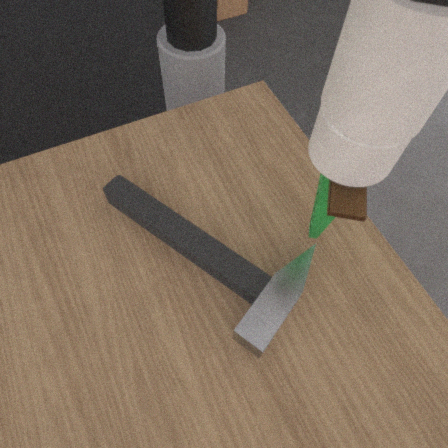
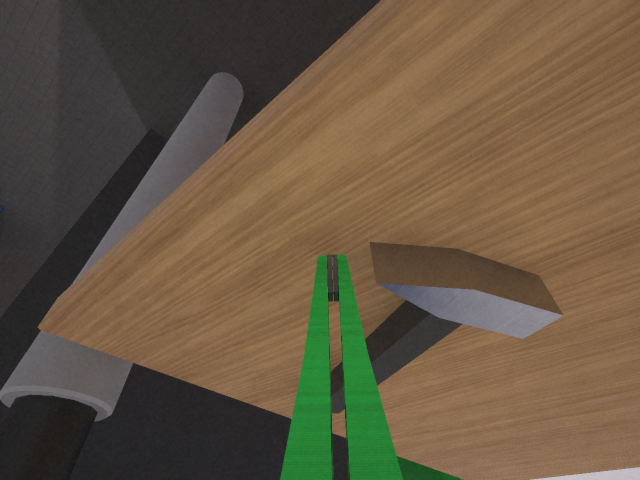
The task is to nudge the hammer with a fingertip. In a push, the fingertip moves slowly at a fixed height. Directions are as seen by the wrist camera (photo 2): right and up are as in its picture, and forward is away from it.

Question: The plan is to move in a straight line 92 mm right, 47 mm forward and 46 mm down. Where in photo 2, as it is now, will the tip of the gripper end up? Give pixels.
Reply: (469, 325)

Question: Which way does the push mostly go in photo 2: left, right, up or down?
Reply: right

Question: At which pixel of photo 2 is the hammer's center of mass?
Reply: (460, 300)

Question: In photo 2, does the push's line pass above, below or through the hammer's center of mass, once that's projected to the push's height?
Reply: Below it

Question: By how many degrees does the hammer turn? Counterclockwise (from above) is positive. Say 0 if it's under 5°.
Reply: 47

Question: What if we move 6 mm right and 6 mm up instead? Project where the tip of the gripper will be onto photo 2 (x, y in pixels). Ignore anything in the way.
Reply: (343, 246)

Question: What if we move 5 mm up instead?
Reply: (332, 250)
